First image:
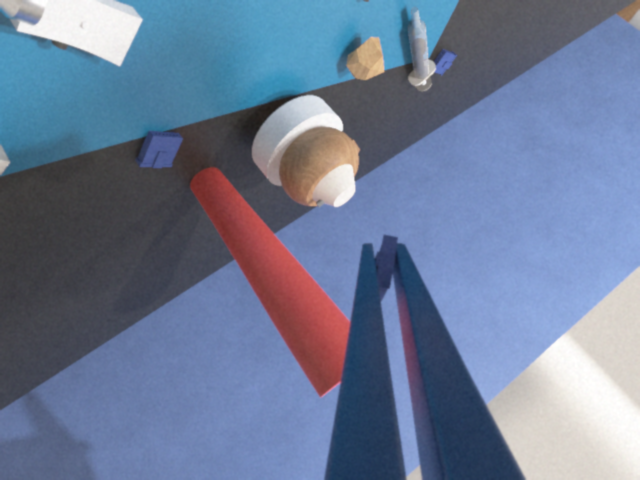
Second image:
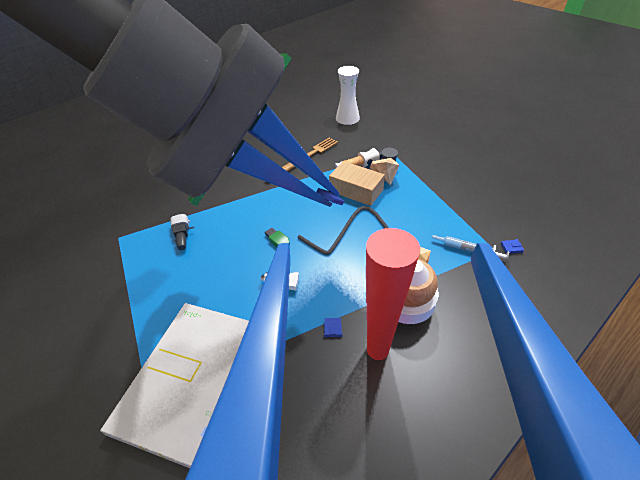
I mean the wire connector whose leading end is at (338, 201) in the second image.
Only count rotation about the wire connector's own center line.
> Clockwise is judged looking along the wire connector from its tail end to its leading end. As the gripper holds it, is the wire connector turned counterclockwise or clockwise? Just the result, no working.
Clockwise

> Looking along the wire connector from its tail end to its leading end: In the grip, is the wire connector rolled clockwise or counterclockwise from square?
Clockwise

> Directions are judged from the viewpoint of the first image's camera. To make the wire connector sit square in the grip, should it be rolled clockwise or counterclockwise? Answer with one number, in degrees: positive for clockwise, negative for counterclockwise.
-12

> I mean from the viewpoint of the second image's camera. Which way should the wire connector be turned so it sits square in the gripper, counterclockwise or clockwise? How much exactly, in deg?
12° clockwise
